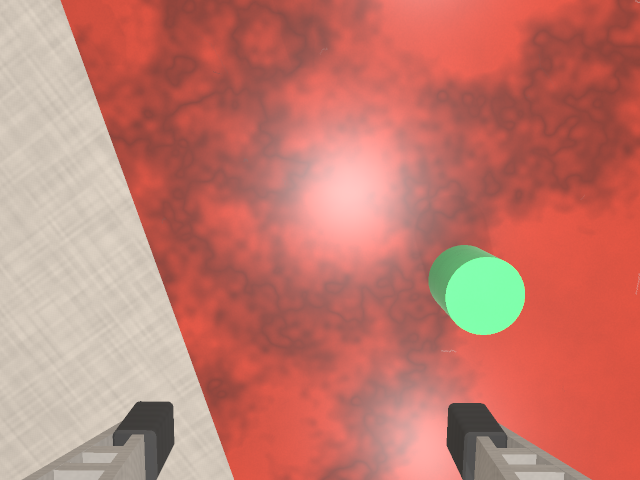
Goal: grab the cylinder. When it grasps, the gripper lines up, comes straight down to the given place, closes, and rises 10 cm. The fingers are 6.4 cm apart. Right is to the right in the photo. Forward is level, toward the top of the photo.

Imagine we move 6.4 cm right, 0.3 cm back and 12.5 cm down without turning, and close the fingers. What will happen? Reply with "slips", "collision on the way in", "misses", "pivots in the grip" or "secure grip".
secure grip
